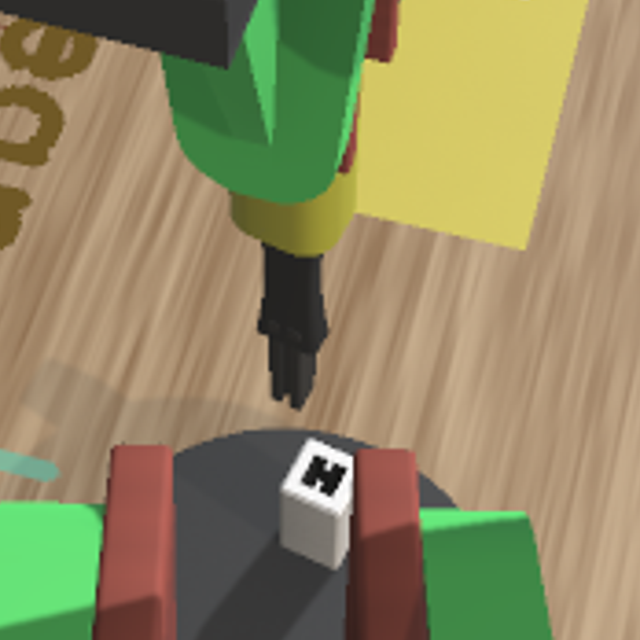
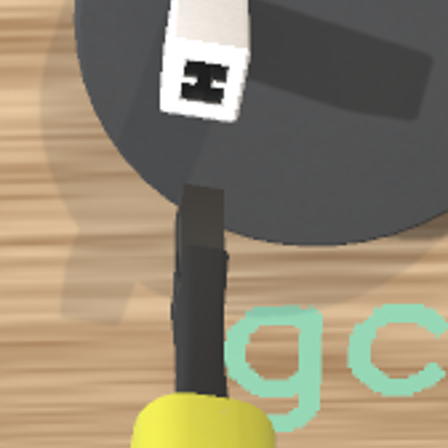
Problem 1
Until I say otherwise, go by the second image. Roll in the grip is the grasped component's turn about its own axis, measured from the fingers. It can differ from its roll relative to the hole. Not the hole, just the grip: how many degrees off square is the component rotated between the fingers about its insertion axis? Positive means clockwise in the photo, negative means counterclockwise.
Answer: 9°
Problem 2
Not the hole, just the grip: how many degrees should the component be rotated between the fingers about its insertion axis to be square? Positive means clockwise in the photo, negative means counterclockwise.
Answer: -9°
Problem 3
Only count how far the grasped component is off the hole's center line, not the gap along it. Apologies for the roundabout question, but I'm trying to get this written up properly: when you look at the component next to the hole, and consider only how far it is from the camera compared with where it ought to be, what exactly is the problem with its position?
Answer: It's too far from the camera
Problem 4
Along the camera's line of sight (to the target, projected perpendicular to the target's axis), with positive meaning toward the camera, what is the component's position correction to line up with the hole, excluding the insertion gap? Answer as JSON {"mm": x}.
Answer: {"mm": 3.8}
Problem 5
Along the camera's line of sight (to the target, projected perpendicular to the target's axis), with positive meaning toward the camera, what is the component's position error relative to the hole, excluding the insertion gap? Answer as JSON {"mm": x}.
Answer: {"mm": -3.8}
